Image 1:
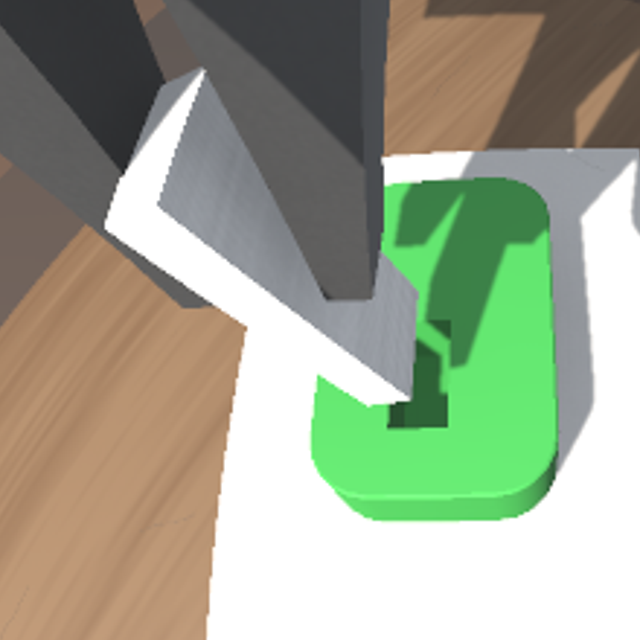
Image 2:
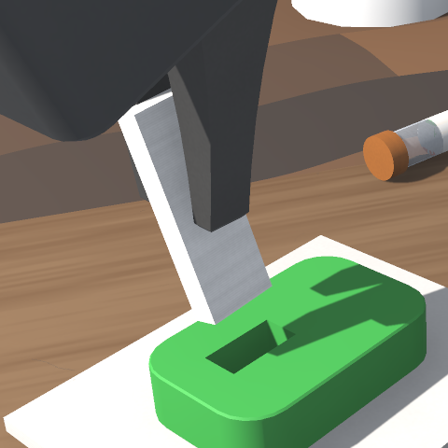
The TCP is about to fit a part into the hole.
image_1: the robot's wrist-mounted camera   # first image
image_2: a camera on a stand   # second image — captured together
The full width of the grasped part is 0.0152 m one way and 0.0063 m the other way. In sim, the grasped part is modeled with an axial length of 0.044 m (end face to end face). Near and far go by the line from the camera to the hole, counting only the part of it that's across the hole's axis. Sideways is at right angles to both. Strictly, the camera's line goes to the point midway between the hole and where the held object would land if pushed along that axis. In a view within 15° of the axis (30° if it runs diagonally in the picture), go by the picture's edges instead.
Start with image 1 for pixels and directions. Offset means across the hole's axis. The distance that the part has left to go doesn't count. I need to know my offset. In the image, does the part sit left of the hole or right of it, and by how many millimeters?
Left of it, 2.2 mm
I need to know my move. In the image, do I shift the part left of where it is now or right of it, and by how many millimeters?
Right of it, 2.2 mm
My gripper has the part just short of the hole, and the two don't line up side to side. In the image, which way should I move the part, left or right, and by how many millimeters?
Right, 2.2 mm
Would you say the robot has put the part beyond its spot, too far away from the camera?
No
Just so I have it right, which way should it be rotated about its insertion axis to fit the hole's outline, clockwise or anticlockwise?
Anticlockwise
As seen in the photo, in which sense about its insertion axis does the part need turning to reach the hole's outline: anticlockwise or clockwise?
anticlockwise
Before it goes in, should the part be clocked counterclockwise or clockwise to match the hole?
counterclockwise
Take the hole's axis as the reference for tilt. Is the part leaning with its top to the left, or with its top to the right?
Top to the left
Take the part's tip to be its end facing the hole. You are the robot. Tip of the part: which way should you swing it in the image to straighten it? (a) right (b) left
b
